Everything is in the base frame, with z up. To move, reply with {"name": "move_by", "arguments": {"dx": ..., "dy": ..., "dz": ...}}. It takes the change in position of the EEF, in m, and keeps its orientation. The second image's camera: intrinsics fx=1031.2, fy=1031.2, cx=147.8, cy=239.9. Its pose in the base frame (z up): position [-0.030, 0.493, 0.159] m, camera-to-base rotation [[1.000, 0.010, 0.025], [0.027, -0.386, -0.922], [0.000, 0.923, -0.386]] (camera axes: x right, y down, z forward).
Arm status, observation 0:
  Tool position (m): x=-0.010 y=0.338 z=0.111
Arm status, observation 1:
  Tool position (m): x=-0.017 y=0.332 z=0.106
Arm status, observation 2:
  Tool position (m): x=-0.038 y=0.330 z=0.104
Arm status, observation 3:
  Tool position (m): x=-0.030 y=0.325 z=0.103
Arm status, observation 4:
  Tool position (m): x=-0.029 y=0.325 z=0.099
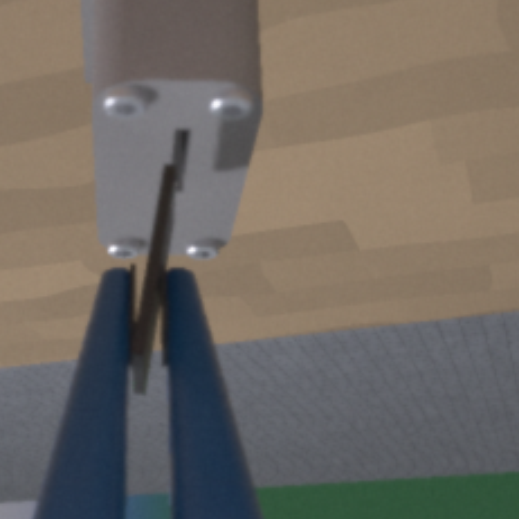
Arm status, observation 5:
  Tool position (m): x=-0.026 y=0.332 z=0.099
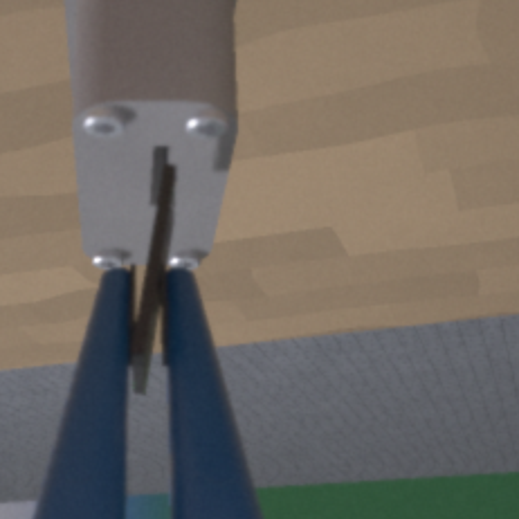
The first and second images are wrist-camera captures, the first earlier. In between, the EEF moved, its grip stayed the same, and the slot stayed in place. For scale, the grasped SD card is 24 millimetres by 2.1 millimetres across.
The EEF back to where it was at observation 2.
{"name": "move_by", "arguments": {"dx": -0.012, "dy": -0.002, "dz": 0.005}}
